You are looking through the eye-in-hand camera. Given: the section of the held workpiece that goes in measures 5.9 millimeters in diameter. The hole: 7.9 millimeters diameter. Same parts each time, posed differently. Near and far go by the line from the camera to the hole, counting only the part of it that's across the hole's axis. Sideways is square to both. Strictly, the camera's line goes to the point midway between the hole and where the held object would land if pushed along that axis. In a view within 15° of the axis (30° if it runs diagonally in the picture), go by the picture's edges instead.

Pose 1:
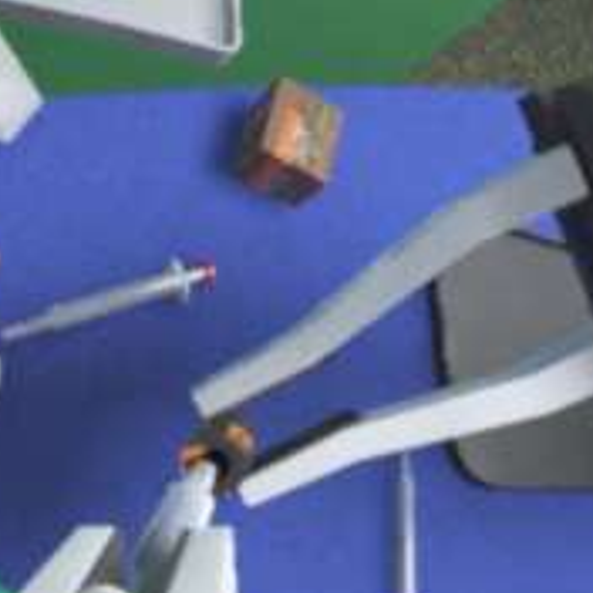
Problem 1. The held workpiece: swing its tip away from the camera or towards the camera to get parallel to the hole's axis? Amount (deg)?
0 degrees
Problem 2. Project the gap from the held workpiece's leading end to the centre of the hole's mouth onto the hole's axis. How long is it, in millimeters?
Can't tell exactly from this far: probably 0 to 11 mm. A closer look would help.

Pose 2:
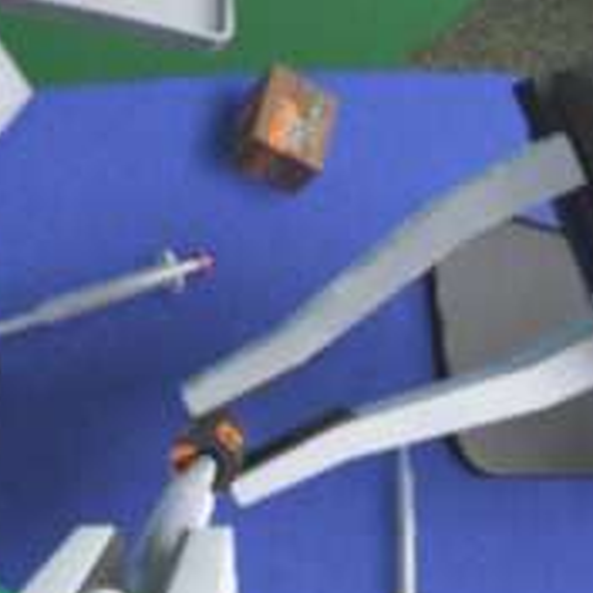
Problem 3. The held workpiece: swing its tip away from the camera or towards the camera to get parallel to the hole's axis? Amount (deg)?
0 degrees
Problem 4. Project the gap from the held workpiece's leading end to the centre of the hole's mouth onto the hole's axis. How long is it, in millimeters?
0.8 mm

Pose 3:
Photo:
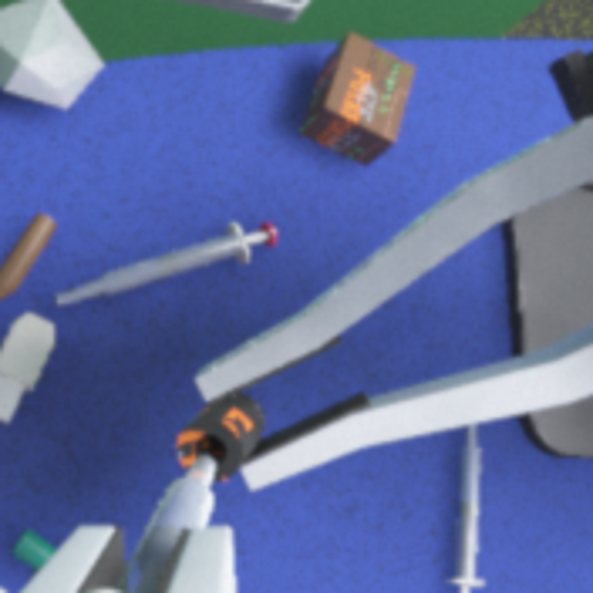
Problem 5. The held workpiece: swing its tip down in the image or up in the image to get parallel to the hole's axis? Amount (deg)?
up, 3 degrees
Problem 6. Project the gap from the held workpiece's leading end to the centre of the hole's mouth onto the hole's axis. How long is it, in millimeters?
5.6 mm

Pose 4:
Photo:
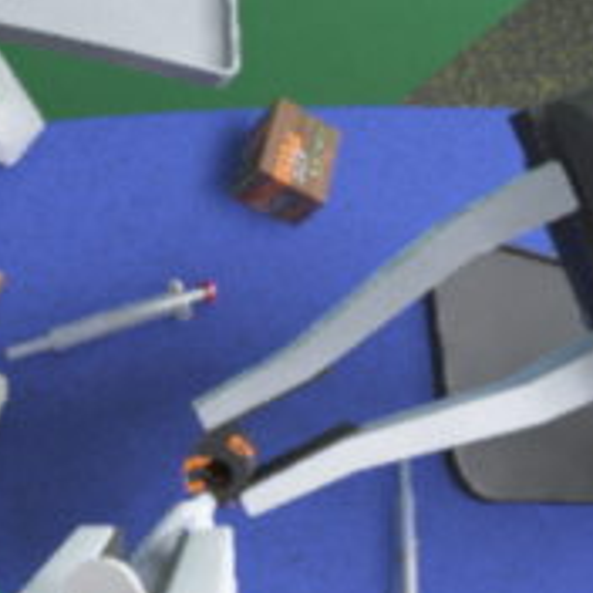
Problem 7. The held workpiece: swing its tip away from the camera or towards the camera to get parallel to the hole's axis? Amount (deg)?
towards, 5 degrees
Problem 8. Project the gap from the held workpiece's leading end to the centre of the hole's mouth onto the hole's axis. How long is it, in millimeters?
Can't tell exactly from this far: probably 0 to 16 mm. A closer look would help.

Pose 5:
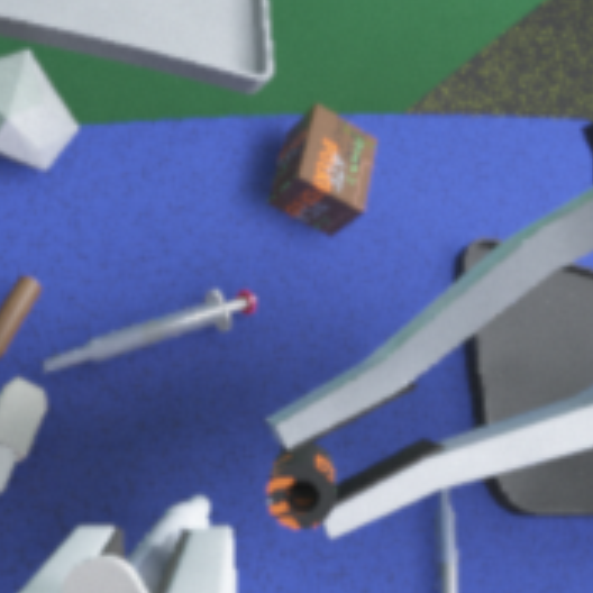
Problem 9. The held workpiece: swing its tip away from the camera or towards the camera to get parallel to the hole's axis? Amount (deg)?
towards, 6 degrees
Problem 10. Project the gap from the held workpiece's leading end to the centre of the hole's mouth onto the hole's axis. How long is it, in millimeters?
Can't tell exactly from this far: probably 0 to 6 mm. A closer look would help.

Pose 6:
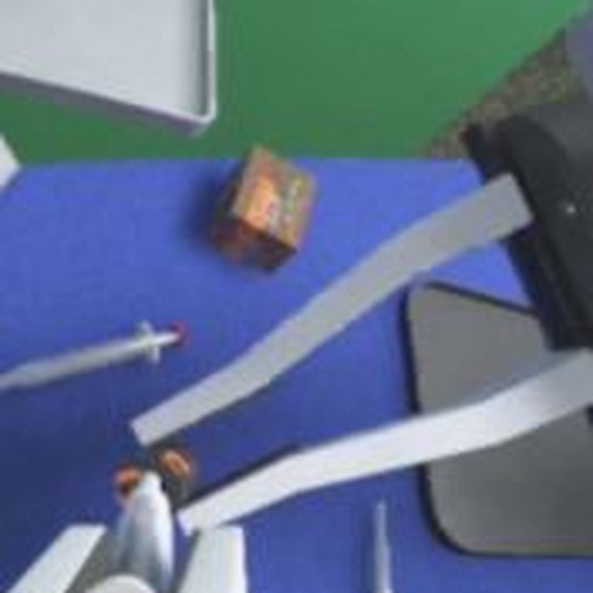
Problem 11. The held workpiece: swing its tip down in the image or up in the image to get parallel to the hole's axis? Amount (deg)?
down, 4 degrees
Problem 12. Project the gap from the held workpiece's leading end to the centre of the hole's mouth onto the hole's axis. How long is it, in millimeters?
Can't tell exactly from this far: probably 0 to 7 mm. A closer look would help.

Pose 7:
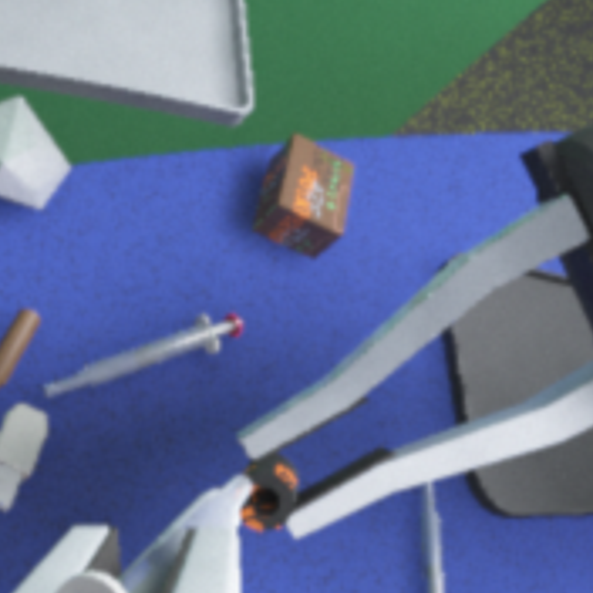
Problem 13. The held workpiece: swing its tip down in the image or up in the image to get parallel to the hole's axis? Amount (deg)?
0 degrees
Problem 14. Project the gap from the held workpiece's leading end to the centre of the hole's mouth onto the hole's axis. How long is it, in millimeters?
Can't tell exactly from this far: probably 8 to 30 mm. A closer look would help.

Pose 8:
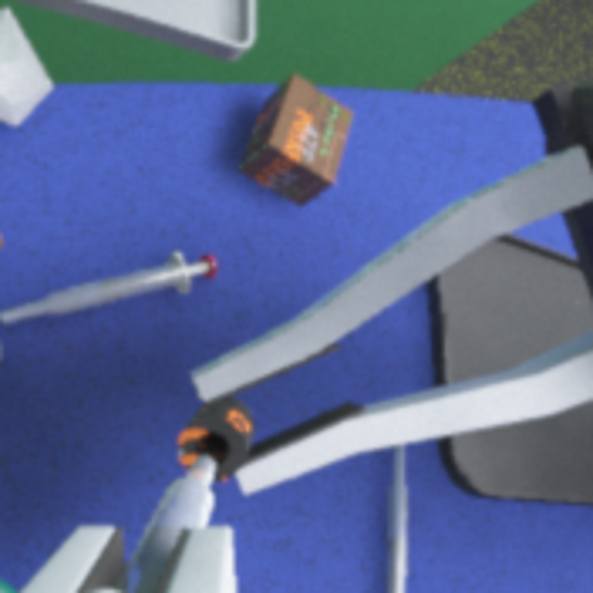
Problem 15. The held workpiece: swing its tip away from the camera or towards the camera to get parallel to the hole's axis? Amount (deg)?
away, 2 degrees
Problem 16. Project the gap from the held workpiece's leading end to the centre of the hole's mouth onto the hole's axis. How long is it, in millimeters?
Can't tell exactly from this far: probably 0 to 8 mm. A closer look would help.
